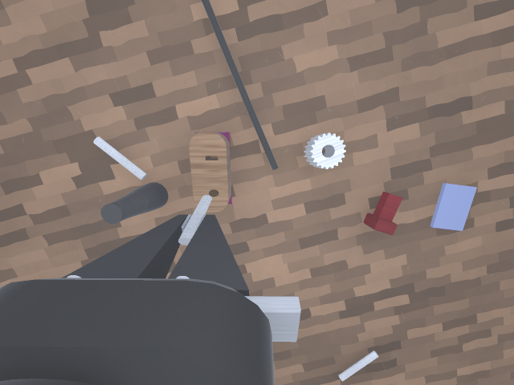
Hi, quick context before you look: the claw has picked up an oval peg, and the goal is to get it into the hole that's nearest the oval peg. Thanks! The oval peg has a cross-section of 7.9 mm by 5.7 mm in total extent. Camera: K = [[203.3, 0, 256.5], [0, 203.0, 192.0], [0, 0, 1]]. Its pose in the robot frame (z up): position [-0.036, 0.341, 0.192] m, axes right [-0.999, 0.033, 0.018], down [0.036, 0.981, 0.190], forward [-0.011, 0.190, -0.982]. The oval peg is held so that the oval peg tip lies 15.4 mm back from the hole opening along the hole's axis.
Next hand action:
Swing the oval peg's rear end 11 deg up in the image, pivoting on its leading end. Move the oval peg 2 mm right. Then guide it straight in.
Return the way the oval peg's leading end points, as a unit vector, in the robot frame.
[-0.04, -0.25, -0.97]
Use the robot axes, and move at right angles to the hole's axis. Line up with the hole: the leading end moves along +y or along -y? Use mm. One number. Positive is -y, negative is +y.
0
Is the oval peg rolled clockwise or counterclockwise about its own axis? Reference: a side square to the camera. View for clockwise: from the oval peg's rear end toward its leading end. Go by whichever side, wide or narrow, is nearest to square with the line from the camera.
Counterclockwise
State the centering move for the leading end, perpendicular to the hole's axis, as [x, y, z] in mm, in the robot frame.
[-2.3, 0.3, 0.0]
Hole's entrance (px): (213, 193)
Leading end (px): (207, 198)
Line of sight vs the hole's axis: 19 deg
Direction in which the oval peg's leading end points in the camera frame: [0.01, -0.43, 0.90]
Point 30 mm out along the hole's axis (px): (206, 204)
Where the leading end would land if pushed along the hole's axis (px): (211, 192)
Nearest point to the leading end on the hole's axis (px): (210, 198)
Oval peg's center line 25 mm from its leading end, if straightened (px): (198, 208)
